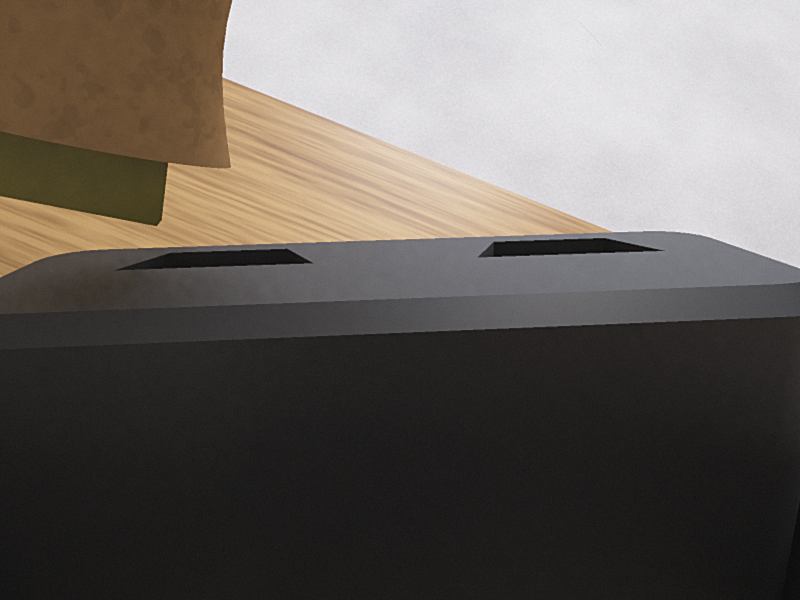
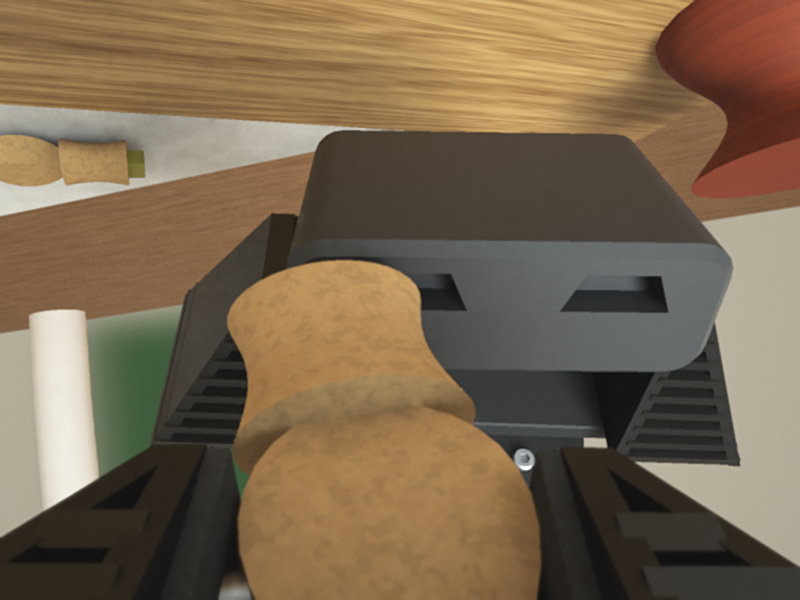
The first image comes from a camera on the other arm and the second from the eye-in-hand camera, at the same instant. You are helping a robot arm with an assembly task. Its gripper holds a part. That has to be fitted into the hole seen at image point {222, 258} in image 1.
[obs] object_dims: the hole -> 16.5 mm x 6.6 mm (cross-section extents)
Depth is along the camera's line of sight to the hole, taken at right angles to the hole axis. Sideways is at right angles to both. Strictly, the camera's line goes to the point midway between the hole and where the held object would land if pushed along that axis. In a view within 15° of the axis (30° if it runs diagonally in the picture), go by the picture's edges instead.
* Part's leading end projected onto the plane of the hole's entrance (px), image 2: [323, 270]
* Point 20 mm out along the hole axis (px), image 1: [197, 11]
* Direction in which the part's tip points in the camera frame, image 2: [-0.23, -0.56, 0.80]
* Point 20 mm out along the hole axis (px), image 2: [417, 386]
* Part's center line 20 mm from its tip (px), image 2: [345, 384]
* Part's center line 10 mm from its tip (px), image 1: [91, 91]
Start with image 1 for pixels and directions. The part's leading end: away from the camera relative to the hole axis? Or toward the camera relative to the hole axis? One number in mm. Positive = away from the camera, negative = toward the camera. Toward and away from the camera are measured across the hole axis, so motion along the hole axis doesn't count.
7
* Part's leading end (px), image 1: [81, 205]
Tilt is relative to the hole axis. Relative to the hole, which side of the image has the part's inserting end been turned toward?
Left
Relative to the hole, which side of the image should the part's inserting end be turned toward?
Right
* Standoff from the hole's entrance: 5 mm
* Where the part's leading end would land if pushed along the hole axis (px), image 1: [90, 254]
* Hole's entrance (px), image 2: [412, 292]
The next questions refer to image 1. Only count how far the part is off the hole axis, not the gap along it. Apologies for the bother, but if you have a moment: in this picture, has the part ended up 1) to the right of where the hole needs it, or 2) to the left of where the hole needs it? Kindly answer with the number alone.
2
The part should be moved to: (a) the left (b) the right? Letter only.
b
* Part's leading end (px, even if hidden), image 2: [320, 288]
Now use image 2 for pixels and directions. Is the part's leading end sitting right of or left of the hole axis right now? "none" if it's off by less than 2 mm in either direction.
Left
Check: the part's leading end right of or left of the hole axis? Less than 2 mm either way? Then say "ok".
Left
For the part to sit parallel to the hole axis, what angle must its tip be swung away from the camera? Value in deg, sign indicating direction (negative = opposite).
-1
